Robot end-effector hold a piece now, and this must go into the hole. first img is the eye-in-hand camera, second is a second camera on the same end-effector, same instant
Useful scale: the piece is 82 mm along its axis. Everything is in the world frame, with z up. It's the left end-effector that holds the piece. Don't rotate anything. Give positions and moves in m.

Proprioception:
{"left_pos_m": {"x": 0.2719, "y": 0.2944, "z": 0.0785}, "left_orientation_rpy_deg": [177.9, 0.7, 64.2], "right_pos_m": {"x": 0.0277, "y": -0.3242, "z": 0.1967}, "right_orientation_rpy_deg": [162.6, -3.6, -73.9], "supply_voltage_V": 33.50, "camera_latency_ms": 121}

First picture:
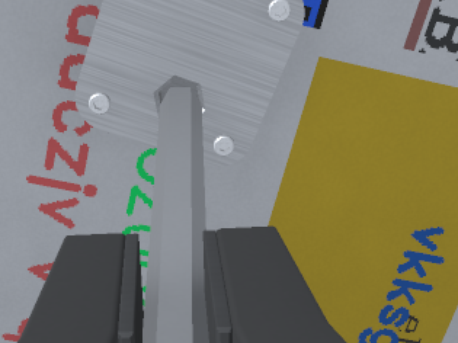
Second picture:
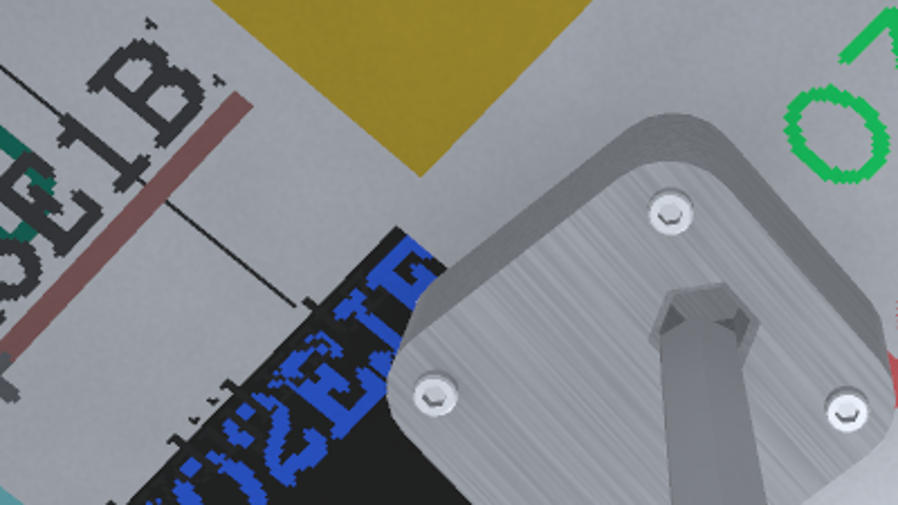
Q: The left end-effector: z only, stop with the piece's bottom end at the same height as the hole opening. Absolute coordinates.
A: {"x": 0.2719, "y": 0.2944, "z": 0.0752}
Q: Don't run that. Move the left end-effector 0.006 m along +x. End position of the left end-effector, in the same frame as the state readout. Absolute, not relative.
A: {"x": 0.2779, "y": 0.2944, "z": 0.0785}
